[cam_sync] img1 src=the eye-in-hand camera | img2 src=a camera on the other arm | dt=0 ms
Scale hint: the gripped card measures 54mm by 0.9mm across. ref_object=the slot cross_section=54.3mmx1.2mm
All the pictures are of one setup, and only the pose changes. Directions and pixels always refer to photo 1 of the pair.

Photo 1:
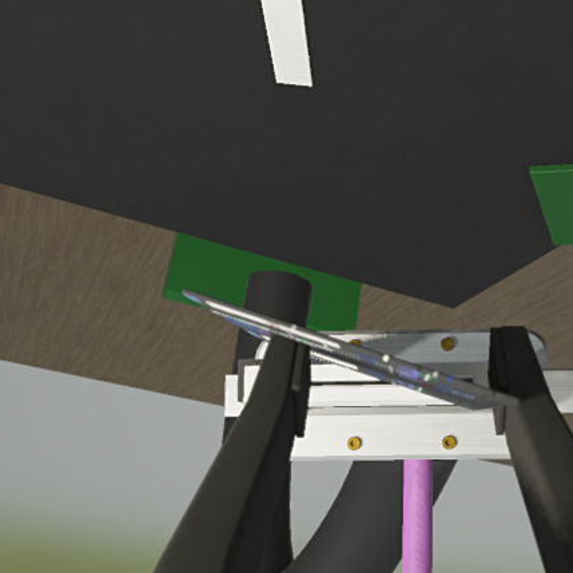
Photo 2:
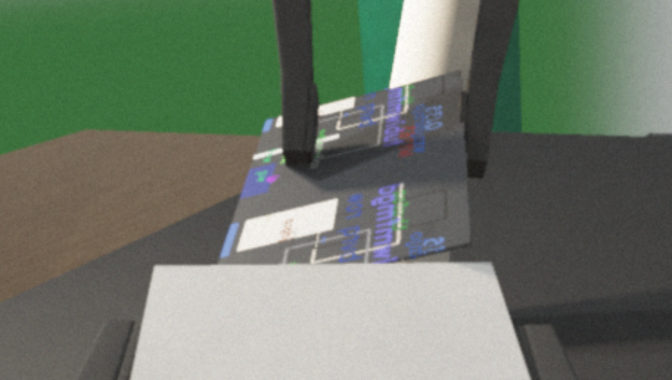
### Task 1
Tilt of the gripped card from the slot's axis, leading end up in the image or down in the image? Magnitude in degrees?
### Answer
up, 1°

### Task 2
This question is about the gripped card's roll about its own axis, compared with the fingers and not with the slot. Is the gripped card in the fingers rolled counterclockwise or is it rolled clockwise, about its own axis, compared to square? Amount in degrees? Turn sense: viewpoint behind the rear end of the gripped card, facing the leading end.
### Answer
clockwise, 19°

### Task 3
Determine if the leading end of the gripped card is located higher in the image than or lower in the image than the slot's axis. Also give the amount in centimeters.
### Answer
higher, 0.2 cm

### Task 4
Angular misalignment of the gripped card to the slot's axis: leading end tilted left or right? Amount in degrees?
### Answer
left, 7°

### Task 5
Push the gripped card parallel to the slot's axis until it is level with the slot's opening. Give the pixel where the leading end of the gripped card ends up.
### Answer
(373, 376)

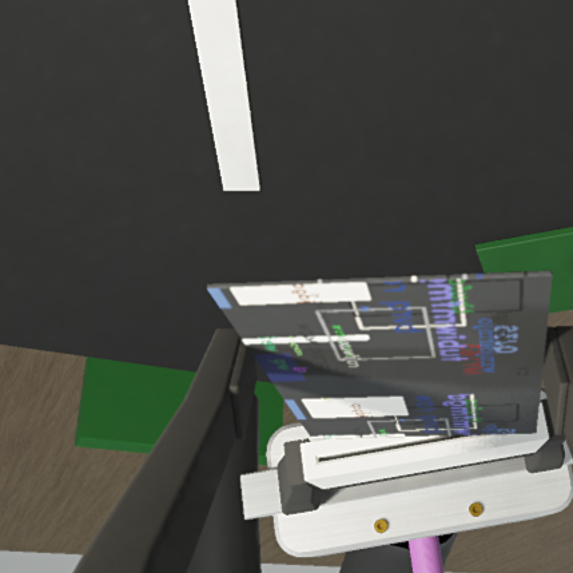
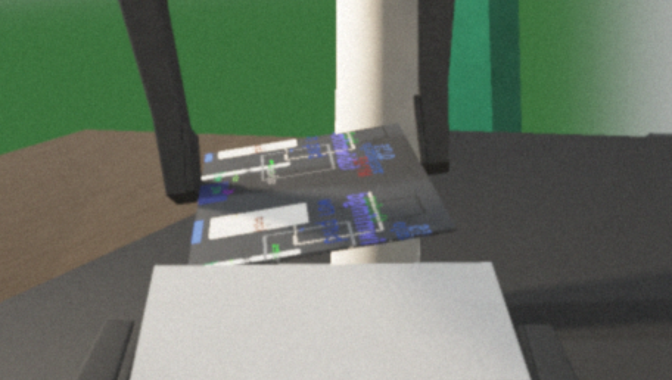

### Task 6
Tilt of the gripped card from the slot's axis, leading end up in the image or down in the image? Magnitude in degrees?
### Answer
down, 9°

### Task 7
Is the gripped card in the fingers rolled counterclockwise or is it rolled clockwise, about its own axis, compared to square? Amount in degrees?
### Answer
clockwise, 1°

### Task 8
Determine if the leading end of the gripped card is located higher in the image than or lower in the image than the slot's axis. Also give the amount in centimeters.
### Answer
0.0 cm

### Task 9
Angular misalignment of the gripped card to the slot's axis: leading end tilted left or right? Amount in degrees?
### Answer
right, 3°

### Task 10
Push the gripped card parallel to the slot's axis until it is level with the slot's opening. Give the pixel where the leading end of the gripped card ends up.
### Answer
(424, 440)
